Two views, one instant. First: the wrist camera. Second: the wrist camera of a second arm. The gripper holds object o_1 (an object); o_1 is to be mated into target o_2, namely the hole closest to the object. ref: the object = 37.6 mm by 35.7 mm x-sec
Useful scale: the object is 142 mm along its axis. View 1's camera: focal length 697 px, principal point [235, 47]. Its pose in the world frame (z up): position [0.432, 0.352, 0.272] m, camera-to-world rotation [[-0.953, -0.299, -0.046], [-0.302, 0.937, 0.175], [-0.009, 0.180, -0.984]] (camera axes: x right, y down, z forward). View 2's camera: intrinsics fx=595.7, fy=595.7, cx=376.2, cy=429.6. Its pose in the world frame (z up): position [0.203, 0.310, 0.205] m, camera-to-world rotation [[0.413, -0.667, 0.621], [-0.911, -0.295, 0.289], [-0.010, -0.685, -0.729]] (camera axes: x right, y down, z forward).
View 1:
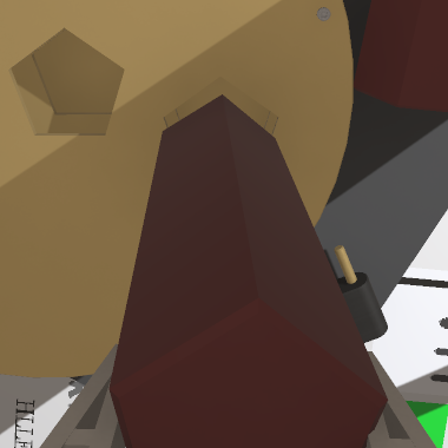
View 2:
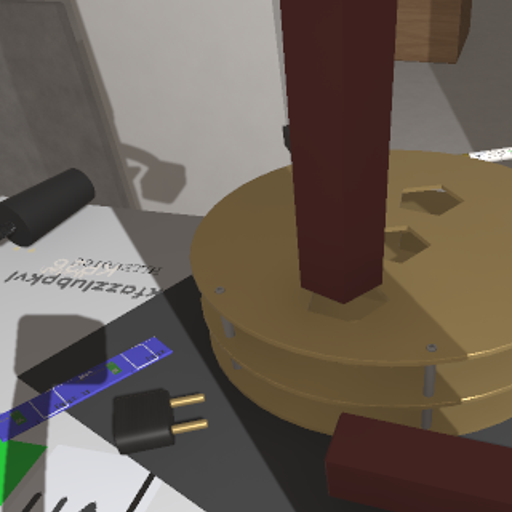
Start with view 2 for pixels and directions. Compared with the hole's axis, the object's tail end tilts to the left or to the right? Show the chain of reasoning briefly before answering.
Leading end at [340, 279]
50 mm back along its center line: [339, 177]
If it were straight, that would be at [334, 173]
The difference has a component of 5.3 px to the right
At about 2.46 px/mm, that's 5.3 / 2.46 = 2.2 mm
Its tail end leans asin(2.2 / 50) = 3° that way, so its leading end points to the left
So: Right
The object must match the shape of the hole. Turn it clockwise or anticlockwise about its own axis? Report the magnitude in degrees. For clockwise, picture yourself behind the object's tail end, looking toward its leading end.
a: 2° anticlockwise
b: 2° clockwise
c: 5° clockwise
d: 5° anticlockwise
d
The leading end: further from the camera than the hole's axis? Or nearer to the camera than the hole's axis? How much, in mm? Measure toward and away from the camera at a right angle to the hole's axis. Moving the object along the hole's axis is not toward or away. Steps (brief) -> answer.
View 2: leading end at [340, 279], hole at [347, 297]
View 1: leading end at [217, 151], hole at [221, 135]
Let g be the gap along the axis, d the offset away from view 2's camera, and s the offset to the right in view 2
s ≈ -2.5 mm
In view 2 it looks 8.3 mm out along the axis: 0.83 g + 0.56 d = 8.3
In view 1 it looks -0.6 mm across the axis (right is positive): -0.96 d - 0.28 s = -0.6
Solving: g = 9.1 mm, d = 1.4 mm
So: Further, 1.4 mm
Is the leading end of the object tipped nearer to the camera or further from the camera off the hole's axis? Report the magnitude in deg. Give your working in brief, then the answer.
Leading end at [340, 279]
50 mm back along its center line: [339, 177]
If it were straight, that would be at [334, 173]
The difference has a component of 3.9 px nearer to the camera
At about 1.07 px/mm, that's 3.9 / 1.07 = 3.6 mm
Its tail end leans asin(3.6 / 50) = 4° that way, so its leading end points further from the camera
So: Further, 4°
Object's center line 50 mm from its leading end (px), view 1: [222, 203]
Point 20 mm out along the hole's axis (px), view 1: [219, 154]
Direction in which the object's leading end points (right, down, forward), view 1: [-0.05, -0.12, 0.99]
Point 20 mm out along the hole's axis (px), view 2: [345, 260]
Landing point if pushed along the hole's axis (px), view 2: [341, 296]
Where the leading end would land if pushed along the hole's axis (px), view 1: [218, 142]
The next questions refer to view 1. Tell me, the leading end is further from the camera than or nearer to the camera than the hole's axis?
Further
